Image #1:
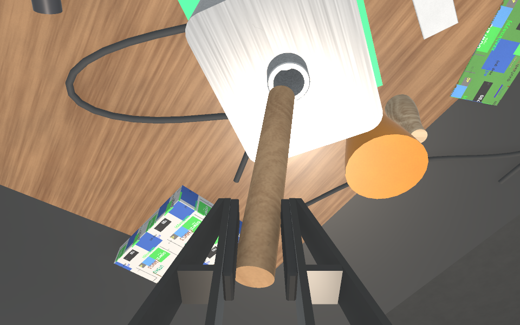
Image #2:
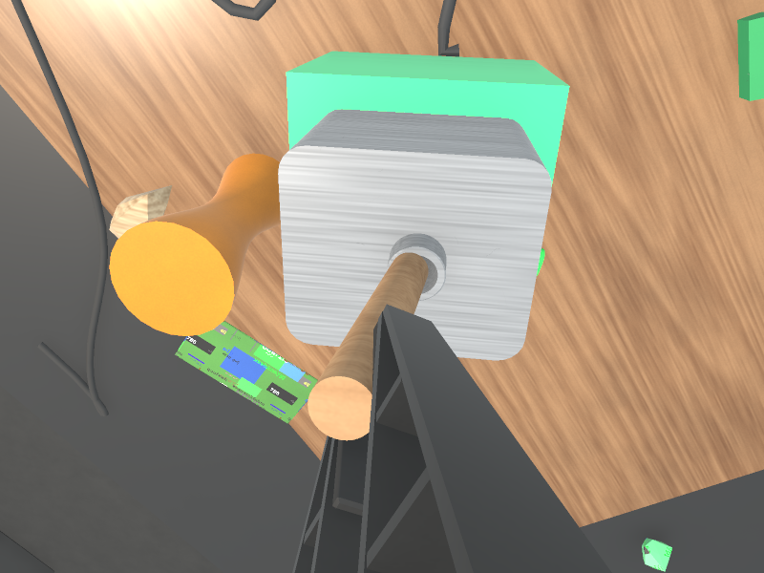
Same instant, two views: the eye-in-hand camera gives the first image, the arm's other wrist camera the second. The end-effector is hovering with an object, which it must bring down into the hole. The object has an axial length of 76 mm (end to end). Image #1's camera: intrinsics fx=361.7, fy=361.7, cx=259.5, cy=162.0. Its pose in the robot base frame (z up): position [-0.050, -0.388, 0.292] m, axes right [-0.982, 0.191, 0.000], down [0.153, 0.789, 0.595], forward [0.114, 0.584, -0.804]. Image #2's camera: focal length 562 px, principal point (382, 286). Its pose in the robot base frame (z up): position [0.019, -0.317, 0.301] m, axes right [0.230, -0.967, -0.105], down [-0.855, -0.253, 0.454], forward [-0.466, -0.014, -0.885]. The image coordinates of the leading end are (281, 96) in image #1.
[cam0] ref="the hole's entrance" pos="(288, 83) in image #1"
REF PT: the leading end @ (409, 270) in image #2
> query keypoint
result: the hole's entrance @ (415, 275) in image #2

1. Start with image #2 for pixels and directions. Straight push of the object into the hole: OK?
No. Tilt the object's rear end 4.9 degrees right and 9.7 degrees farther from the camera, pivoting on its leading end. Shift the object 0.2 cm right and 0.4 cm farther from the camera. Then guide it straight in.
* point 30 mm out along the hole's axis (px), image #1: (294, 121)
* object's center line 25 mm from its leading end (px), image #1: (274, 138)
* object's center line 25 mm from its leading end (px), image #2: (395, 299)
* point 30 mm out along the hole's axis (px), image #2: (409, 330)
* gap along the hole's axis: 0.6 cm
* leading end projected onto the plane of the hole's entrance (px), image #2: (410, 261)
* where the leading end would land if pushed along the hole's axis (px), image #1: (280, 90)
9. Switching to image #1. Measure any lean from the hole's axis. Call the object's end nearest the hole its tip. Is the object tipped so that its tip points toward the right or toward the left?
Its tip points toward the right.
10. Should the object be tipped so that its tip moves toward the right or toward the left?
Its tip should move toward the left.
